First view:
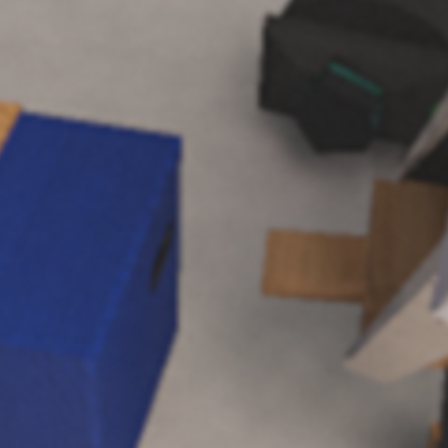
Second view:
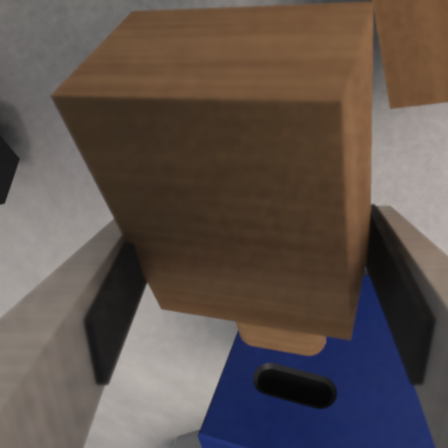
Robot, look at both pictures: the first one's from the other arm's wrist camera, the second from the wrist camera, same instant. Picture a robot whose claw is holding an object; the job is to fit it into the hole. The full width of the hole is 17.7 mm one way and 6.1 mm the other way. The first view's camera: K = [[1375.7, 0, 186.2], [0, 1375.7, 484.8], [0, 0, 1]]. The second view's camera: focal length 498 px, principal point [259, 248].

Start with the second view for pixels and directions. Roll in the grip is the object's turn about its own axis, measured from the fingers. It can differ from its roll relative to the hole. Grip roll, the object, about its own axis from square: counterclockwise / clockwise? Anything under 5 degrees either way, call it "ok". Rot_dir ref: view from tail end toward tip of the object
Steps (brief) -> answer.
Across its tip, its midline runs from [243, 331] to [322, 345]
Square in the fingers, that would run from [242, 341] to [323, 335]
So it's rolled about 16° clockwise
=> clockwise
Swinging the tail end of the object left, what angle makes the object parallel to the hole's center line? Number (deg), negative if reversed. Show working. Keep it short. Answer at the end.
Tip at [282, 338]
50 mm back along its center line: [234, 127]
If it were straight, that would be at [281, 129]
The difference has a component of 47.3 px left
At about 7.96 px/mm, that's 47.3 / 7.96 = 5.9 mm
Its tail end leans asin(5.9 / 50) = 7° that way, so its tip points right
=> -7
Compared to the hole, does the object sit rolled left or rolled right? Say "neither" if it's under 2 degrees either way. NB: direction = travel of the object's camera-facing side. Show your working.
Across its tip, its midline runs from [243, 331] to [322, 345]
Matched to the hole, that would run from [244, 331] to [322, 345]
So it's rolled about 1° right
=> neither
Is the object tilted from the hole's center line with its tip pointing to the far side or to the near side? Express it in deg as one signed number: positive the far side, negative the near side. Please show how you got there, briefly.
If it were straight, the object would be seen about 31° from end-on
It's seen about 32° from end-on
Its tail end leans 32 - 31 = 1° to the far side, so its tip points to the near side
=> -1
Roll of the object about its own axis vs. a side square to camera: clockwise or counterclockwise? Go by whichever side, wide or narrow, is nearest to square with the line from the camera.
clockwise
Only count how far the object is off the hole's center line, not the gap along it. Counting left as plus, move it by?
-2.7 mm
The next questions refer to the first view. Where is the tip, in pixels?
[264, 261]
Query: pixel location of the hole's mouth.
[162, 255]
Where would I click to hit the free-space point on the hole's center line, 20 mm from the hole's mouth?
[259, 272]
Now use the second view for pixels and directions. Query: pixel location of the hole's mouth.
[294, 385]
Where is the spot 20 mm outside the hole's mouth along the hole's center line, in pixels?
[296, 340]
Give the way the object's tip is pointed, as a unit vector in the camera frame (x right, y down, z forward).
[0.15, 0.66, 0.73]
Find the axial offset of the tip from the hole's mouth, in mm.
20.4
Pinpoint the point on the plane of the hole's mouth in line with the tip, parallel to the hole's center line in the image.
[282, 384]
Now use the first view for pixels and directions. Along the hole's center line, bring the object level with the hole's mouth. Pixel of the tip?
[165, 245]
